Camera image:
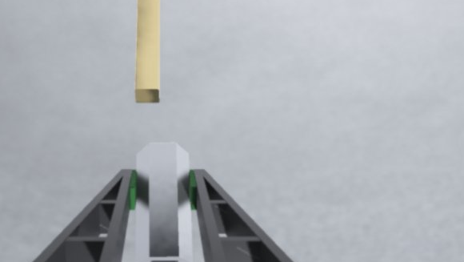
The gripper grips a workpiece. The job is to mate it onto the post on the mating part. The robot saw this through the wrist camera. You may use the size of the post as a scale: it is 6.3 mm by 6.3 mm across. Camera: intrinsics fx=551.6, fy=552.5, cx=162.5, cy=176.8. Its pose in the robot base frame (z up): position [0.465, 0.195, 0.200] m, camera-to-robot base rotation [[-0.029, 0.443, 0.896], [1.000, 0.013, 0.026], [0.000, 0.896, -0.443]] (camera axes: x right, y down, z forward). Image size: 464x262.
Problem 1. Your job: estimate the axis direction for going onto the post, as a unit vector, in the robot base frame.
[0.00, 0.00, -1.00]
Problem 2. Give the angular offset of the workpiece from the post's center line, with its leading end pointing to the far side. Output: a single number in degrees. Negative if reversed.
-1.2
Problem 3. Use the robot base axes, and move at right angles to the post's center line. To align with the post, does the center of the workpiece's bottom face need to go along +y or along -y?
-y
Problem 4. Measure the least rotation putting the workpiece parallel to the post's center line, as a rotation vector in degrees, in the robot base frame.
[1, -1, 0]
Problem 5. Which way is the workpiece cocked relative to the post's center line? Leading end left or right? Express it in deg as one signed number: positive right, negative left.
-0.8
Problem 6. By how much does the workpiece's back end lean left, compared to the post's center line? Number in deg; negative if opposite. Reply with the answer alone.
-0.8
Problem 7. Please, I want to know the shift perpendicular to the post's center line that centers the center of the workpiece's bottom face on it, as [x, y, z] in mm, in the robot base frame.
[-9.8, -4.3, 0.0]
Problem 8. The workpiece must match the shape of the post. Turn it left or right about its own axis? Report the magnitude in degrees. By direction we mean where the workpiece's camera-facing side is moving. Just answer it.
0.0°
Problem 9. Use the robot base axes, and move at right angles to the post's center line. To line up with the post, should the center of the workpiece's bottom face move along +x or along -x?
-x
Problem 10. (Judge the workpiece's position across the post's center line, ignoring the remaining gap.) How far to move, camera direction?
9.9 mm toward the camera.
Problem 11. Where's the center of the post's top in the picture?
(147, 96)
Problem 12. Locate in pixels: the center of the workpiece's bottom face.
(162, 152)
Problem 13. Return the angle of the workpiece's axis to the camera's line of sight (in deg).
62.4
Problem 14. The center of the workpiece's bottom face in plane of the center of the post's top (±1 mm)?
no
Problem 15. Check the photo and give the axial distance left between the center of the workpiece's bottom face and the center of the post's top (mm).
11.5
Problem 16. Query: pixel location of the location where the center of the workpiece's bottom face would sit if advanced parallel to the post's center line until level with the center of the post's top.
(162, 116)
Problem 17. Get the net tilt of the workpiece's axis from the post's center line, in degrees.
1.5
